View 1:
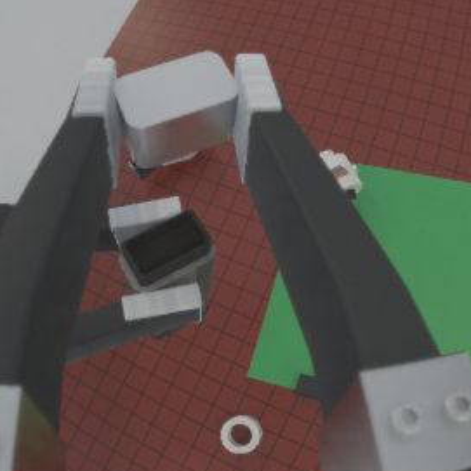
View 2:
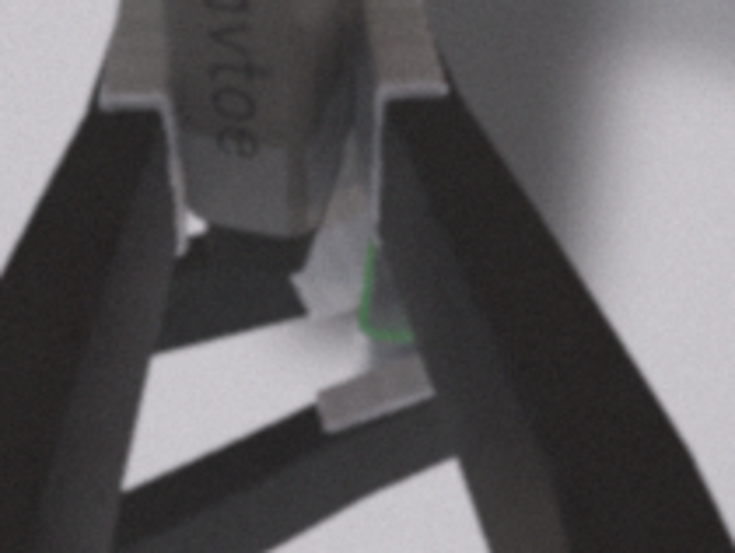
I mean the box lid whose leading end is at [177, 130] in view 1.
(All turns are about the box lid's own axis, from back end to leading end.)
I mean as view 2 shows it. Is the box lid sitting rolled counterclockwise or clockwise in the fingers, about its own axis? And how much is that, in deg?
Clockwise, 20°
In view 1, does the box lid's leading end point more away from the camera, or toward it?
Away
